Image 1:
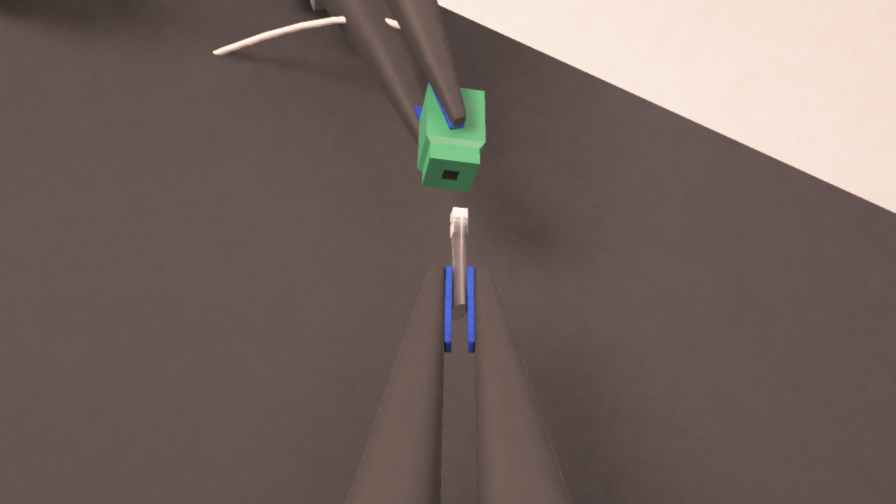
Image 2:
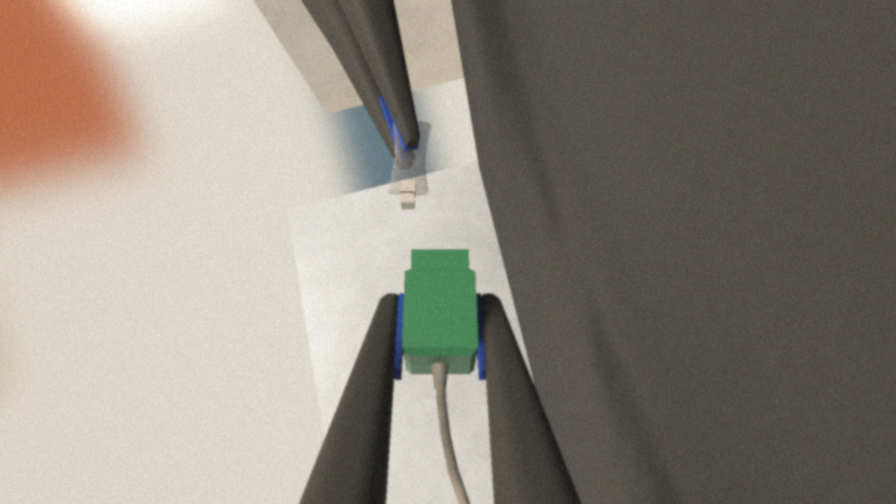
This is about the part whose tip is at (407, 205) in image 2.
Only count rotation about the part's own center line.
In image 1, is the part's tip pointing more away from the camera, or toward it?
Away
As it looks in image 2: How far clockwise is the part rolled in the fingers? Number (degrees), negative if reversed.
-11
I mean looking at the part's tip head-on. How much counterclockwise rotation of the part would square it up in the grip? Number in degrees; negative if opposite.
-11
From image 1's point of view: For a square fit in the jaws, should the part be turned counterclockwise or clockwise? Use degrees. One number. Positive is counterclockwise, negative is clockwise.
+11
